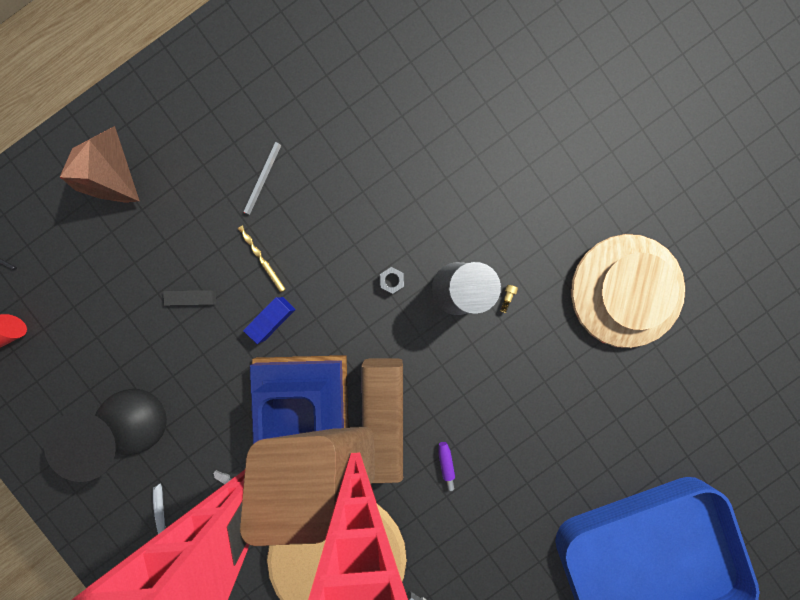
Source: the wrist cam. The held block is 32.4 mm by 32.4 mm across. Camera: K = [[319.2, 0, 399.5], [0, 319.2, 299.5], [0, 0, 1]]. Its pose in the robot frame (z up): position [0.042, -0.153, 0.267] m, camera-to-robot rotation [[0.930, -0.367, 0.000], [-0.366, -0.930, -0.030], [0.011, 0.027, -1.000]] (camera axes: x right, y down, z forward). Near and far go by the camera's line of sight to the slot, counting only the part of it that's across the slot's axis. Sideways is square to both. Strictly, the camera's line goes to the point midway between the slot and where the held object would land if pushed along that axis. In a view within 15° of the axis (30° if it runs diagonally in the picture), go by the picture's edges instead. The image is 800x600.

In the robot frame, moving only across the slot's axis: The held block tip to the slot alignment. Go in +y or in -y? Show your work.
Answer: Move right ≈ -45.4 mm, along [0.64, -0.77, 0.00]
Move away from the camera ≈ 22.2 mm, along [-0.77, -0.64, 0.00]
y: -45.4 × -0.77 + 22.2 × -0.64 = 20.8 mm
=> +y

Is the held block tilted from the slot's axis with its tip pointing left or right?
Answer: right

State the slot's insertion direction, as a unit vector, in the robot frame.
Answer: [0.00, 0.00, -1.00]

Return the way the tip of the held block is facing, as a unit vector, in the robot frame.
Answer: [-0.05, -0.37, -0.93]

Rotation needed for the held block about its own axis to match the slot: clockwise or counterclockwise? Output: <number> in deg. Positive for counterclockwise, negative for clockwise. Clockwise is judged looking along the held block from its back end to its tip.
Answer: -2

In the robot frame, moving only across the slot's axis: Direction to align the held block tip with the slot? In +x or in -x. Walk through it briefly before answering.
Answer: Move right ≈ -45.4 mm, along [0.64, -0.77, 0.00]
Move away from the camera ≈ 22.2 mm, along [-0.77, -0.64, 0.00]
x: -45.4 × 0.64 + 22.2 × -0.77 = -46.2 mm
=> -x

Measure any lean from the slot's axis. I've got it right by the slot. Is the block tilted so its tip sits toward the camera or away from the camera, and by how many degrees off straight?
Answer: Tip away from the camera, 17°

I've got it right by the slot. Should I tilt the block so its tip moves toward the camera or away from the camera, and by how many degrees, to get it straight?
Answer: Tip toward the camera, 17°

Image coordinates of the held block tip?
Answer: [348, 456]

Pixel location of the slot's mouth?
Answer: [287, 425]

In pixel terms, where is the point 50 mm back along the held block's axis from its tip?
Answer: [323, 469]

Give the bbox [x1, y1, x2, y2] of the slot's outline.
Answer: [260, 398, 314, 451]

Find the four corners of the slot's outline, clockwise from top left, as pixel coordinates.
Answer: [260, 400], [312, 398], [314, 450], [262, 451]

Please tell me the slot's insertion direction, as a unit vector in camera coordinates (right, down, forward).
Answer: [-0.01, -0.03, 1.00]

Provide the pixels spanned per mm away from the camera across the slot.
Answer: 1.4

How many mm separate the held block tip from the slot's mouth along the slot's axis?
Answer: 39.8 mm

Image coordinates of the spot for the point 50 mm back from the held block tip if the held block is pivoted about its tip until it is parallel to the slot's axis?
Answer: [331, 513]

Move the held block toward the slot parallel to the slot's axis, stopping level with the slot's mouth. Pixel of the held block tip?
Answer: [356, 428]
